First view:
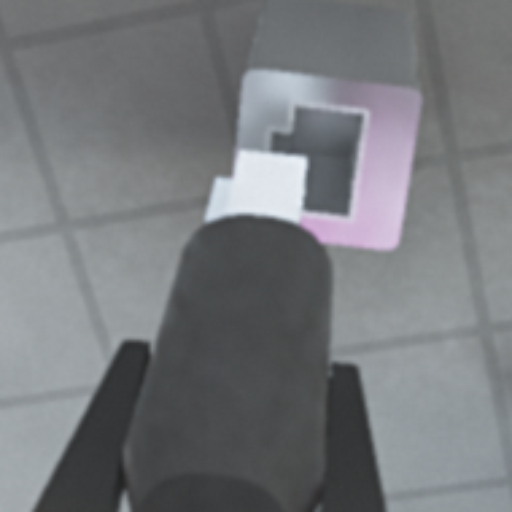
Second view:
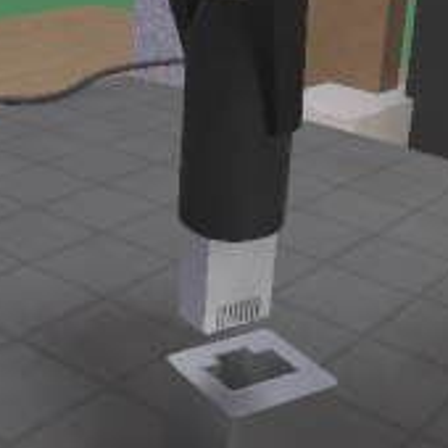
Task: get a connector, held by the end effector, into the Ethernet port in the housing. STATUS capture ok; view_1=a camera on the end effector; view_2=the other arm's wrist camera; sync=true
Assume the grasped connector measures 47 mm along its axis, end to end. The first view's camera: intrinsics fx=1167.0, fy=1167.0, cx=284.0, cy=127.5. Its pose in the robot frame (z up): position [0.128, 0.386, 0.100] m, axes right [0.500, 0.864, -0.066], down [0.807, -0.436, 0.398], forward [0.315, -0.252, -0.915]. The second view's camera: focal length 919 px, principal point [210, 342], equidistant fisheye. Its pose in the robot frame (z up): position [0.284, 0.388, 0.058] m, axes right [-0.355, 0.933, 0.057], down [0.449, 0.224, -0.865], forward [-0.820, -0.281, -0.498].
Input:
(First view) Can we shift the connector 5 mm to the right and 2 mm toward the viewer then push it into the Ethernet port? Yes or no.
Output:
Yes. It's already straight, so go ahead.
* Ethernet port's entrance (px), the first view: [322, 162]
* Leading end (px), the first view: [268, 204]
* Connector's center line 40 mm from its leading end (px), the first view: [224, 464]
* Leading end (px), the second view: [224, 316]
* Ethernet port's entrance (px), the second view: [251, 369]
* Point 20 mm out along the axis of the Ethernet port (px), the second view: [263, 246]
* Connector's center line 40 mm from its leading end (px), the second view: [243, 46]
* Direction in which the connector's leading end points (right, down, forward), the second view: [-0.06, 0.87, 0.50]
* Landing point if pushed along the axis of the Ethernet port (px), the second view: [221, 357]
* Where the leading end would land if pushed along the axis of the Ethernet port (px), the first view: [274, 174]
